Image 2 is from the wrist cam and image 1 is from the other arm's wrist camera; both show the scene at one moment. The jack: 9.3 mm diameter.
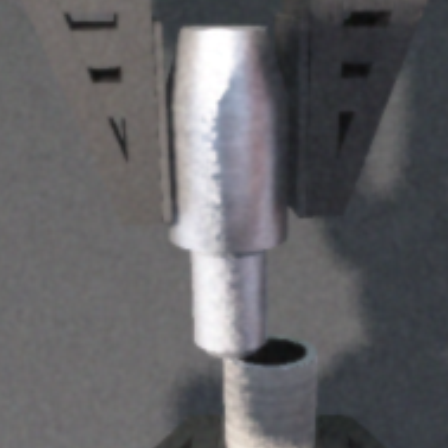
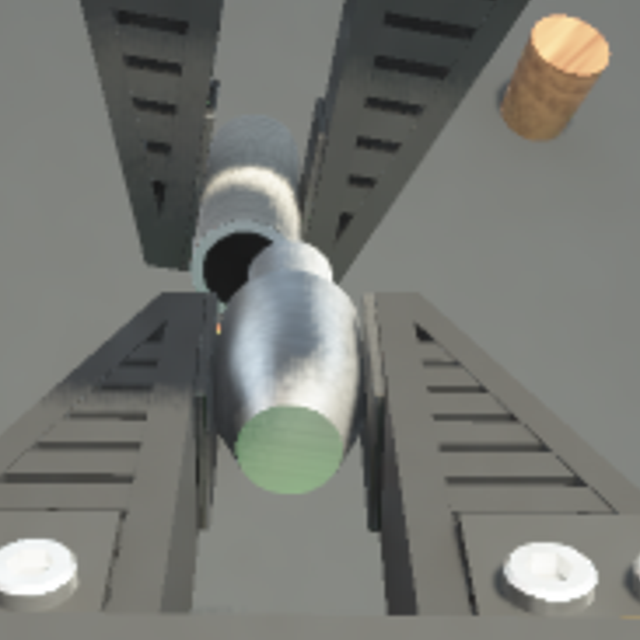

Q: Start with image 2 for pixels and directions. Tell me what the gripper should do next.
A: Move the held round plug 4.9 mm to the left. Then slide it straight in.
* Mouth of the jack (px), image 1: [270, 351]
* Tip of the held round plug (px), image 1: [231, 348]
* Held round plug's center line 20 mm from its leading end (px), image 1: [227, 183]
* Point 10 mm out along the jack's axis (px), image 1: [270, 273]
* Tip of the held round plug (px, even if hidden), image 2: [290, 274]
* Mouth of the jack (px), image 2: [244, 270]
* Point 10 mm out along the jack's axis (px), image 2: [241, 311]
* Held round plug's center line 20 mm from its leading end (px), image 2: [289, 362]
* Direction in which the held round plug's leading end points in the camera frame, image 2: [0.02, -0.49, 0.87]
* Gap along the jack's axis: 0.7 mm
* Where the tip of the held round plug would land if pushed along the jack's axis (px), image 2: [290, 271]
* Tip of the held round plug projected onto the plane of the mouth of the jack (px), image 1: [231, 354]
